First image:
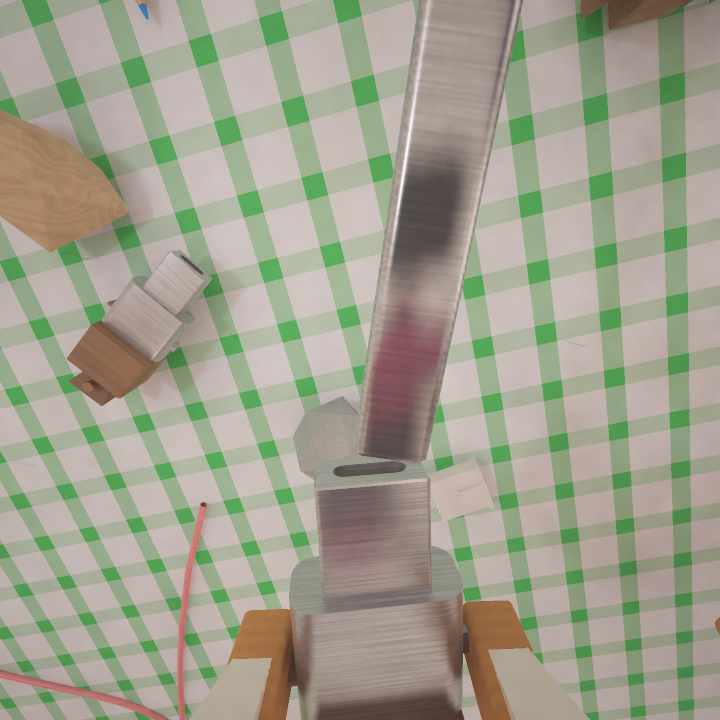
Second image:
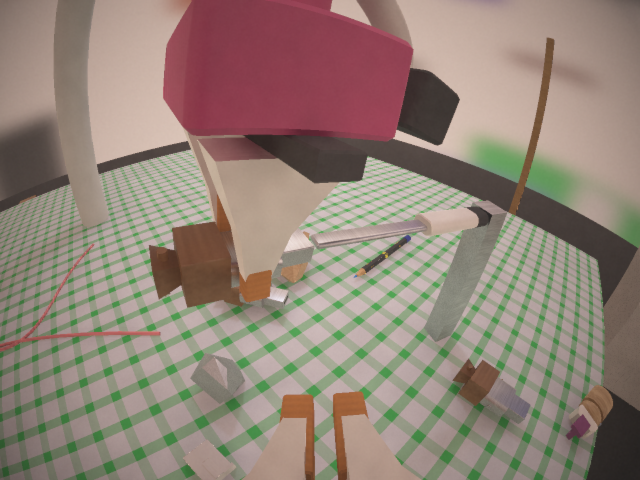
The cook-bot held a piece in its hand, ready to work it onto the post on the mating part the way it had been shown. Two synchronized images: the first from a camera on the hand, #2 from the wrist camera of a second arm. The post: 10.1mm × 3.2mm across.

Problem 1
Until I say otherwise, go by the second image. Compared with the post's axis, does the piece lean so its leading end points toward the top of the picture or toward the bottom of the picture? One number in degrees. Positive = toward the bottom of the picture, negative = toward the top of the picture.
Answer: -1
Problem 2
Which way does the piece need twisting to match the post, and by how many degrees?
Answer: Counterclockwise, 6°
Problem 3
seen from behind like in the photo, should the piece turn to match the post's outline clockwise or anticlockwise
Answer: anticlockwise
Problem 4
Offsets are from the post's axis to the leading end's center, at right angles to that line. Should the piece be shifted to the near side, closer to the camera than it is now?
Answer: Yes
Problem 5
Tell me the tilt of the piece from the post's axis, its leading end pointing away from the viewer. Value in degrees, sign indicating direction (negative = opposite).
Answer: 12
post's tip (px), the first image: (389, 456)
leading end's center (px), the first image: (369, 468)
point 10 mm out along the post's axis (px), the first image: (378, 517)
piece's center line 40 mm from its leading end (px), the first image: (380, 697)
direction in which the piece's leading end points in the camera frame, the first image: [-0.05, -0.98, -0.21]
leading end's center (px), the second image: (304, 243)
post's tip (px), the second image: (313, 242)
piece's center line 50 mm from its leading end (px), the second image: (193, 264)
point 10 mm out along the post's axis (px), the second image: (292, 245)
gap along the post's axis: 3.4 mm
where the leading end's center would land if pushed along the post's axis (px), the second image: (311, 242)
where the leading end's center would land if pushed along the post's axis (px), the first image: (373, 447)
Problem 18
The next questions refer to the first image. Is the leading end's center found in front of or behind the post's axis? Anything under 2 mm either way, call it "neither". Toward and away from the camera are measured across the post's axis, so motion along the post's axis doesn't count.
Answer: neither
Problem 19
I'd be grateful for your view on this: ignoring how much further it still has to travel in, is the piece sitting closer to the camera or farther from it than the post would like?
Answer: farther
